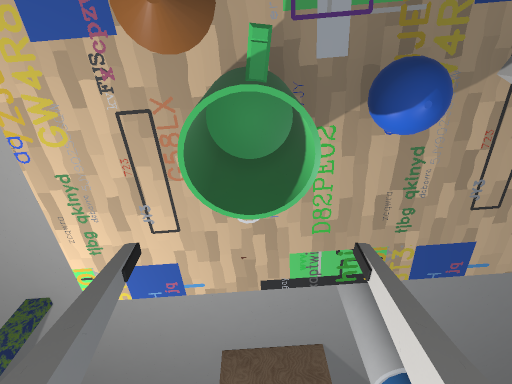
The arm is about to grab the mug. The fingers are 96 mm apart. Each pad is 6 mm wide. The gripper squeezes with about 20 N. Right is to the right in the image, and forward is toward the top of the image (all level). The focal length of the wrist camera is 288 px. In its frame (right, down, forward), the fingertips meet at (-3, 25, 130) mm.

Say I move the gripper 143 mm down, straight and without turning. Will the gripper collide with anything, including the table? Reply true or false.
false

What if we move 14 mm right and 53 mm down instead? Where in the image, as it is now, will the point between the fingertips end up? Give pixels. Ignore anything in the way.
(271, 192)

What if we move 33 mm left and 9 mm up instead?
(169, 261)
